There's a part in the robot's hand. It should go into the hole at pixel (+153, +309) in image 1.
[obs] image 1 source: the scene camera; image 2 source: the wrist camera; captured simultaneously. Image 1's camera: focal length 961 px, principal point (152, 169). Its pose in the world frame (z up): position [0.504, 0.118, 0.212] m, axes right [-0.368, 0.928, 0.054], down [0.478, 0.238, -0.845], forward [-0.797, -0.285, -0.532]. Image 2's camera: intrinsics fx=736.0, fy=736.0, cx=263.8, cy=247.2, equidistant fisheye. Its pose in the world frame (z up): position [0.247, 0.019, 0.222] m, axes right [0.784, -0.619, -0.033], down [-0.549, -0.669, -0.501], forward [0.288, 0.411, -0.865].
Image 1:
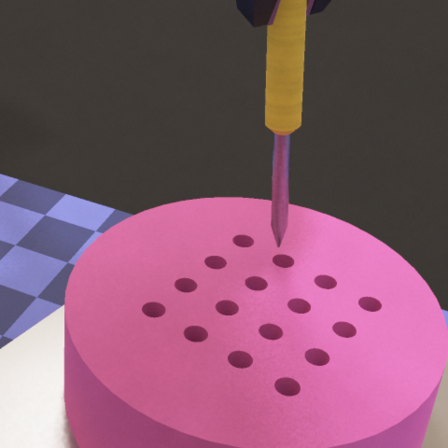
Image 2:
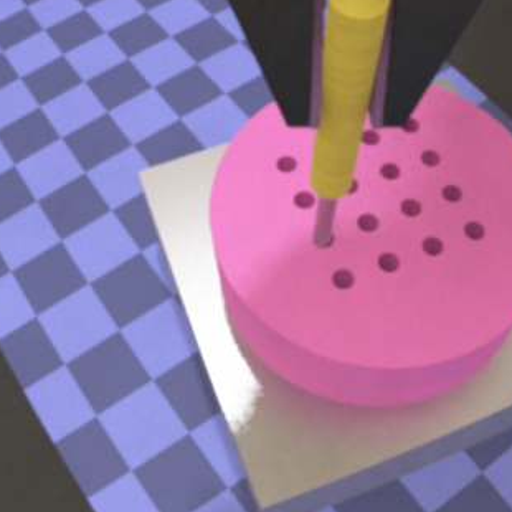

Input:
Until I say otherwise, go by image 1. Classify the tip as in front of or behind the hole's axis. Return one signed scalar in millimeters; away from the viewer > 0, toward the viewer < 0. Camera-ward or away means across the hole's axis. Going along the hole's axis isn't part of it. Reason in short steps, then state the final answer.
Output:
Image 1: tip at (278, 246), hole at (153, 309)
Image 2: tip at (319, 248), hole at (474, 230)
Let g be the gap along the axis, d the offset away from image 1's camera, and s the offset to the right in image 1
s ≈ 27.9 mm
In image 1 it looks 17.8 mm out along the axis: 0.76 g + 0.65 d - 0.05 s = 17.8
In image 2 it looks -17.8 mm out along the axis: 0.56 g - 0.81 d + 0.15 s = -17.8
Solving: g = 1.3 mm, d = 28.0 mm
Answer: +28.0
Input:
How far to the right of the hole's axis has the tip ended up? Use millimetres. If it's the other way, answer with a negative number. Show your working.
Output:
Tip at (278, 246), hole at (153, 309)
Gap along the axis ≈ 1.5 mm
Pushed straight in, it lands at (277, 251)
Its miss has a component of 116.2 px to the right
Scale that way ≈ 4.16 px/mm
Offset = 116.2 / 4.16 = 27.9 mm
Answer: +27.9
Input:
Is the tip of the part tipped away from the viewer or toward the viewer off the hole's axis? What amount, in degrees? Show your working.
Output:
Tip at (278, 246)
50 mm back along its center line: (285, 59)
If it were straight, that would be at (306, 67)
The difference has a component of 7.0 px away from the viewer
At about 1.9 px/mm, that's 7.0 / 1.9 = 3.7 mm
Its rear end leans asin(3.7 / 50) = 4° that way, so its tip points toward the viewer
Answer: toward, 4°
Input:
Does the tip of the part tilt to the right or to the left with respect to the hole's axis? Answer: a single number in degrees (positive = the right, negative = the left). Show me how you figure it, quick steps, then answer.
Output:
Tip at (278, 246)
50 mm back along its center line: (285, 59)
If it were straight, that would be at (306, 67)
The difference has a component of 20.8 px to the left
At about 4.46 px/mm, that's 20.8 / 4.46 = 4.7 mm
Its rear end leans asin(4.7 / 50) = 5° that way, so its tip points to the right
Answer: +5
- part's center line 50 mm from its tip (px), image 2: (337, 137)
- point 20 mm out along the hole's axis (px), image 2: (492, 185)
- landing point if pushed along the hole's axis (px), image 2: (319, 251)
